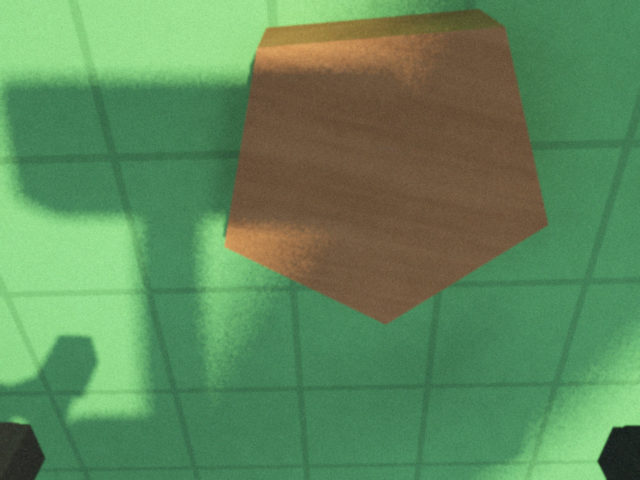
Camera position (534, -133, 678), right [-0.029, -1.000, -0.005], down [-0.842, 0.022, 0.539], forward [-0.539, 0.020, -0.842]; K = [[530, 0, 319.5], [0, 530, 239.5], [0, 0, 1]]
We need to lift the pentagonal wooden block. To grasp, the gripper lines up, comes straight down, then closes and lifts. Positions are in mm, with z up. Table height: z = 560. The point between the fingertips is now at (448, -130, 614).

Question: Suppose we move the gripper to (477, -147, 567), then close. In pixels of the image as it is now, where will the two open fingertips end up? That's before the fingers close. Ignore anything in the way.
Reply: (160, 186) and (617, 188)

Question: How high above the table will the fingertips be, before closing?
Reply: 7 mm

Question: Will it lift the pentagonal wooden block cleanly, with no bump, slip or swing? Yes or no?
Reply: Yes
